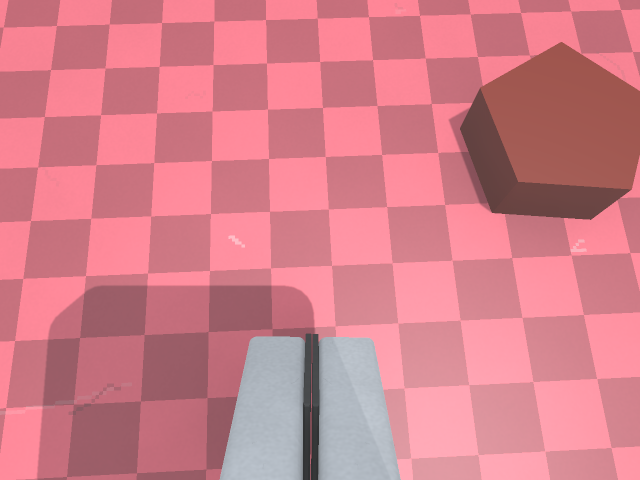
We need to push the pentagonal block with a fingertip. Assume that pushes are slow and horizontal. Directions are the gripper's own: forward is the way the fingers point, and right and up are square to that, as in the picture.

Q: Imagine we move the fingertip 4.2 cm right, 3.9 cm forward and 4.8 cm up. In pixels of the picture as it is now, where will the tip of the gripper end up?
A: (487, 118)

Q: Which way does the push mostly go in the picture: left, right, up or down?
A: up

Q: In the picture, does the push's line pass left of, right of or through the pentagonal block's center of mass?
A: Left of it

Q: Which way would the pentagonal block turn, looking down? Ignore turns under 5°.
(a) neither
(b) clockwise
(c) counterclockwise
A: b

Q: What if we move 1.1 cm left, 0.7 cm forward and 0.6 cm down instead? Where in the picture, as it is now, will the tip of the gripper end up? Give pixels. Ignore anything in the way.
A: (259, 380)

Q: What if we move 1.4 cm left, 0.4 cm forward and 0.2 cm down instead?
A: (245, 374)
